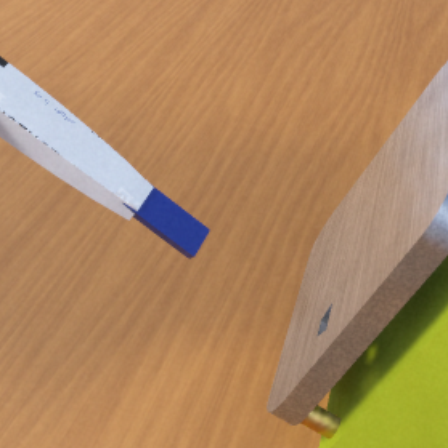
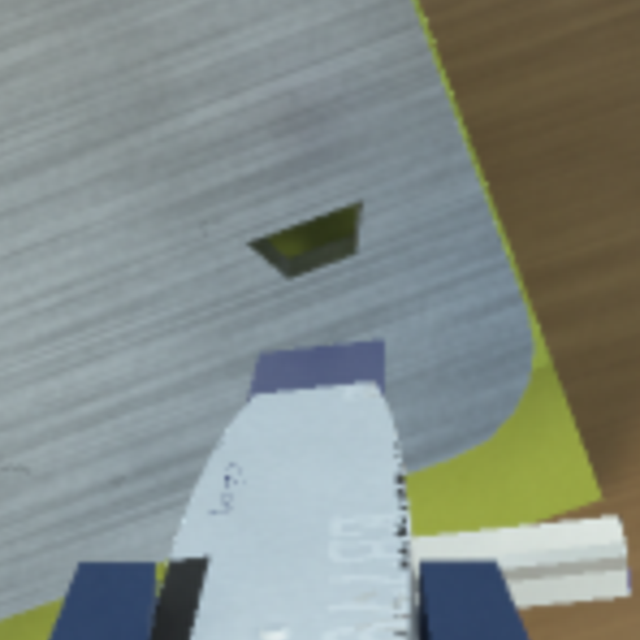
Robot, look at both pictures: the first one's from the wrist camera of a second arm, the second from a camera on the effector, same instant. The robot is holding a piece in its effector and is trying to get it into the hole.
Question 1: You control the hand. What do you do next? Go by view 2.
Swing the piece's back end 2.5° right and 6.9° away from the camera, pivoting on its tip. Roll it 13.7° counterclockwise, as seen from its back end. Then guide it straight in.
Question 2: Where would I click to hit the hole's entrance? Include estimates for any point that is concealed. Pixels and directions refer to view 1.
(324, 322)
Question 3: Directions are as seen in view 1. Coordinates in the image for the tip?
(198, 247)
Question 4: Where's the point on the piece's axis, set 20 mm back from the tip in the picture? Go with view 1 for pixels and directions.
(114, 183)
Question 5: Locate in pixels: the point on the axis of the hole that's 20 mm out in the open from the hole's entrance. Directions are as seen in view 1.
(239, 271)
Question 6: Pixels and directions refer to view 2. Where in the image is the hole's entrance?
(313, 244)
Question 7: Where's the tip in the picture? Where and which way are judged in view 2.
(324, 367)
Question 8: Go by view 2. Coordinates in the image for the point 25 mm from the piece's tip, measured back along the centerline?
(312, 470)
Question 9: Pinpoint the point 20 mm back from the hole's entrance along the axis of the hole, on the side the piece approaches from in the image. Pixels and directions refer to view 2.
(319, 325)
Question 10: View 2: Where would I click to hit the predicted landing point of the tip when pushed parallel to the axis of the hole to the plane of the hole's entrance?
(315, 242)
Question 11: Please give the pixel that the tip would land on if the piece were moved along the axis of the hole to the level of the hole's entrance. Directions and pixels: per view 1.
(324, 322)
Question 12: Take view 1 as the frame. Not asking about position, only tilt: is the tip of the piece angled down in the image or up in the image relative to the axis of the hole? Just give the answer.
down
